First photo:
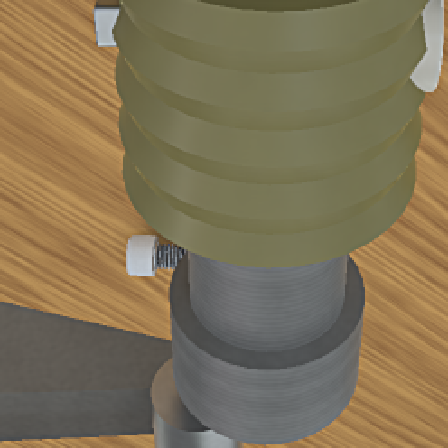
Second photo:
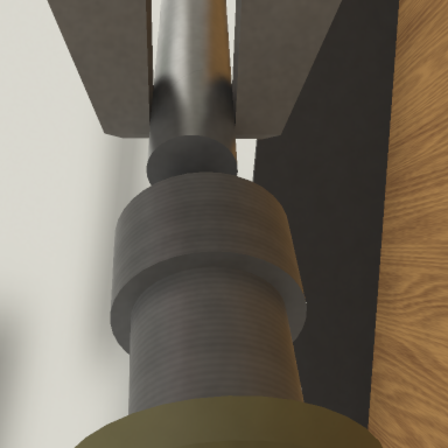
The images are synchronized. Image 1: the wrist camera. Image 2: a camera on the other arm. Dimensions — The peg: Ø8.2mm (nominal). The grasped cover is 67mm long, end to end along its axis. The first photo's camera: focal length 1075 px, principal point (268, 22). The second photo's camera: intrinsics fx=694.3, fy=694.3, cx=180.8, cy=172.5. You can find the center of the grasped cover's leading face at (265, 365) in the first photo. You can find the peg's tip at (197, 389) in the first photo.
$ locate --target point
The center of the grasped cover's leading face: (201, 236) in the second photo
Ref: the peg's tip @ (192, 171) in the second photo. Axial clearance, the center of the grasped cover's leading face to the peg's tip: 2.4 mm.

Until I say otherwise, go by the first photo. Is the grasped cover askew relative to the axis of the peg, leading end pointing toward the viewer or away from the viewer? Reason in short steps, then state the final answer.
Leading end at (265, 365)
30 mm back along its center line: (270, 90)
If it were straight, that would be at (276, 104)
The difference has a component of 14.6 px away from the viewer
At about 9.21 px/mm, that's 14.6 / 9.21 = 1.6 mm
Its back end leans asin(1.6 / 30) = 3° that way, so its leading end points toward the viewer
So: toward

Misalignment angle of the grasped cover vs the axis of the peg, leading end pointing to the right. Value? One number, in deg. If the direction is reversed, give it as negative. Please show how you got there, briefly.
Leading end at (265, 365)
30 mm back along its center line: (270, 90)
If it were straight, that would be at (276, 104)
The difference has a component of 4.6 px to the left
At about 14.08 px/mm, that's 4.6 / 14.08 = 0.3 mm
Its back end leans asin(0.3 / 30) = 1° that way, so its leading end points to the right
So: +1

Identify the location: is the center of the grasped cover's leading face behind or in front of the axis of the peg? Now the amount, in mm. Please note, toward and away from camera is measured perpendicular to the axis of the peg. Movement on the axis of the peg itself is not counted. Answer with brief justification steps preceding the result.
The first photo: leading end at (265, 365), peg at (197, 389)
The second photo: leading end at (201, 236), peg at (192, 171)
Let g be the gap along the axis, d the offset away from the first photo's camera, and s the offset to the right in the first photo
s ≈ 5.9 mm
In the first photo it looks 1.7 mm out along the axis: 0.57 g + 0.82 d - 0.04 s = 1.7
In the second photo it looks 1.0 mm across the axis (right is positive): 1.0 d + 0.03 s = 1.0
Solving: g = 2.2 mm, d = 0.8 mm
So: behind, 0.8 mm

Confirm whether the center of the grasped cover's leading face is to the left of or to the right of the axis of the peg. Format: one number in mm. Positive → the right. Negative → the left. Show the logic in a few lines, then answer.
Leading end at (265, 365), peg at (197, 389)
Gap along the axis ≈ 2.4 mm
Pushed straight on, it lands at (265, 382)
Its miss has a component of 67.3 px to the right
Scale that way ≈ 11.37 px/mm
Offset = 67.3 / 11.37 = 5.9 mm
So: +5.9

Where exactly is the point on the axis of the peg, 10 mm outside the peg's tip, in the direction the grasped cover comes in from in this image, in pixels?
(196, 316)

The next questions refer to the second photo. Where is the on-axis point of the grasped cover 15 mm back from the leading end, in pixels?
(213, 377)

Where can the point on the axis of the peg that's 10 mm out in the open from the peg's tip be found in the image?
(191, 253)

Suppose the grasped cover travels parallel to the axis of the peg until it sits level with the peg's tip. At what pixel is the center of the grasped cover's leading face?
(201, 218)

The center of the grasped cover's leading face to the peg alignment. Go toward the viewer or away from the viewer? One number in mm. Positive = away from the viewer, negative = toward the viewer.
-5.9

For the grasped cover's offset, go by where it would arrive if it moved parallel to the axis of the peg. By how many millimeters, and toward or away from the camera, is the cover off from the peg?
5.9 mm away from the camera.
